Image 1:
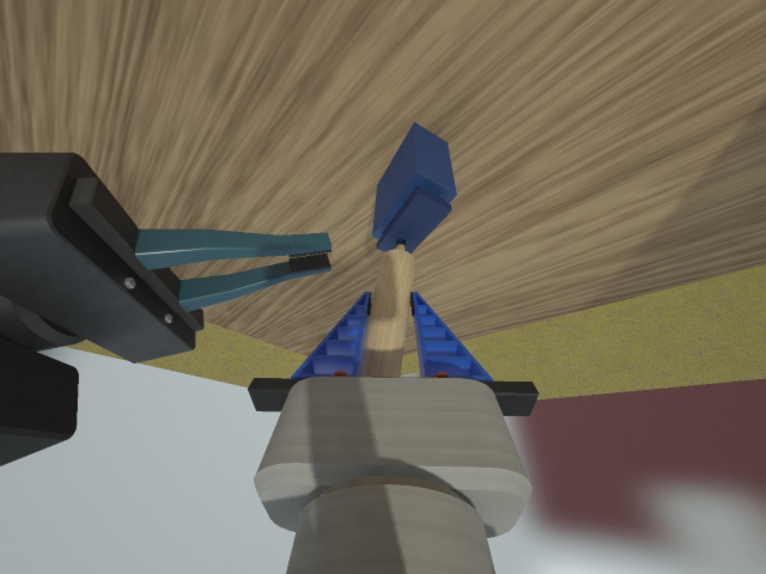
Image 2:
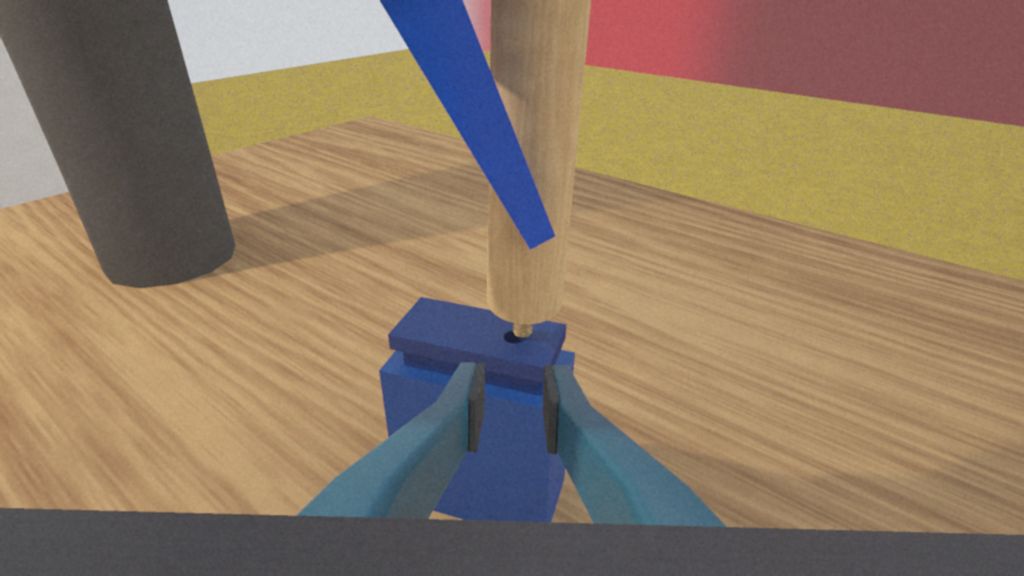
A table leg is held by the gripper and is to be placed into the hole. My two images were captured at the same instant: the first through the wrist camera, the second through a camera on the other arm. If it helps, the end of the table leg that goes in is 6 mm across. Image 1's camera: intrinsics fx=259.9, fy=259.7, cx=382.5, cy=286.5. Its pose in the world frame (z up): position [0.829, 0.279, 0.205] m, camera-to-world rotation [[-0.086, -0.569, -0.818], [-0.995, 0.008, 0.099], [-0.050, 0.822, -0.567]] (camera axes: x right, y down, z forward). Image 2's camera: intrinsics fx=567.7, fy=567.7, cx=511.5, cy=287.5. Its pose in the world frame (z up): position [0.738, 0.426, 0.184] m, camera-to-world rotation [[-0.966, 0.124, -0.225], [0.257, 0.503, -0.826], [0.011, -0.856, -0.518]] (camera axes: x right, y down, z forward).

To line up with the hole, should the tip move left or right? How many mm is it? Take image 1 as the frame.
0.0 mm

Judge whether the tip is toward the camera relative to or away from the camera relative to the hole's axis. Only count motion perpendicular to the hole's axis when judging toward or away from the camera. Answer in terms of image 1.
Away

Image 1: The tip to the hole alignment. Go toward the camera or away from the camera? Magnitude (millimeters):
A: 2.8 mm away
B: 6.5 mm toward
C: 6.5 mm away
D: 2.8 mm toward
D

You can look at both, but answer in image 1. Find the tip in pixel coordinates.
(400, 247)

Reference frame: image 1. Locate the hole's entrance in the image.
(400, 242)

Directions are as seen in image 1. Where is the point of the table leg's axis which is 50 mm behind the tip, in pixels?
(390, 308)

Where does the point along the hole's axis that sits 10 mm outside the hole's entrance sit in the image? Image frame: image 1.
(400, 253)

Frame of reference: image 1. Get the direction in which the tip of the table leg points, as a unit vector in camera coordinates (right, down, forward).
[0.16, -0.81, 0.56]

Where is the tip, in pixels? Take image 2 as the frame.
(522, 331)

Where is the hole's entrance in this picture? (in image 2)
(514, 336)

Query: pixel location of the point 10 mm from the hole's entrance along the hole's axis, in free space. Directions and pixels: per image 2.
(514, 310)

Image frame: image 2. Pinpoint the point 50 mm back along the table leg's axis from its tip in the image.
(530, 190)

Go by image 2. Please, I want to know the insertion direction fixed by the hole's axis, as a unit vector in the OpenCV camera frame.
[-0.01, 0.86, 0.52]

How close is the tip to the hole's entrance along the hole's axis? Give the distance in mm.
1.7 mm

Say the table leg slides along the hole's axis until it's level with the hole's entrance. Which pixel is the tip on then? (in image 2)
(522, 335)

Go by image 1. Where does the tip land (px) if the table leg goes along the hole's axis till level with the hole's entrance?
(400, 245)
